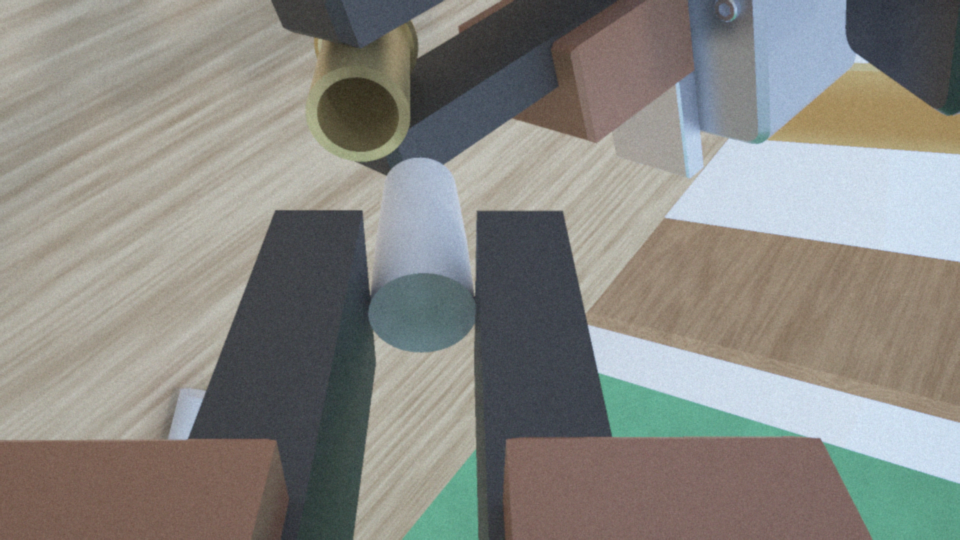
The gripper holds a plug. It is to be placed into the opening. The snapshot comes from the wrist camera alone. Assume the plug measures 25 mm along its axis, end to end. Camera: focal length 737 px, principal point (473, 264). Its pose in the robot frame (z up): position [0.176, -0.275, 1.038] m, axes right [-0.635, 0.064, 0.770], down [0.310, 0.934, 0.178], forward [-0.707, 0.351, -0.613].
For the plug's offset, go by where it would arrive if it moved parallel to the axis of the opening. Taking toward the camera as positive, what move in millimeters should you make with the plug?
5 mm
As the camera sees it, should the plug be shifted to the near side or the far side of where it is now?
the near side
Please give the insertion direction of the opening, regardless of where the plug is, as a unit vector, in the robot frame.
[-0.70, -0.29, -0.65]
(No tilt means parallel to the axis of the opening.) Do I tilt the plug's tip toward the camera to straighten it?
No.
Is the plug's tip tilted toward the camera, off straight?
Yes.
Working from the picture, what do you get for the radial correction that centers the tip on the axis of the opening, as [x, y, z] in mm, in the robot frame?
[6.8, -6.0, -4.7]
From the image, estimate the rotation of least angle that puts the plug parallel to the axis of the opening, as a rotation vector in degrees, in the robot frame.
[1, 0, -1]
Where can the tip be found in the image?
(419, 188)
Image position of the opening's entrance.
(358, 115)
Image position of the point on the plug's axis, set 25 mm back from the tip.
(422, 314)
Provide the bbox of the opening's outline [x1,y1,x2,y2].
[316, 77, 398, 151]
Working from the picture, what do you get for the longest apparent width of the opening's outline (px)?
83 px
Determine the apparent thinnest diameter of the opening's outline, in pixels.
74 px
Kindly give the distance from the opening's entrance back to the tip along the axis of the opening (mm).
11 mm
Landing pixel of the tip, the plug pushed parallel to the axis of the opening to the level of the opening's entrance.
(419, 150)
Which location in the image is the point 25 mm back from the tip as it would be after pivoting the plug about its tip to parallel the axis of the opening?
(423, 308)
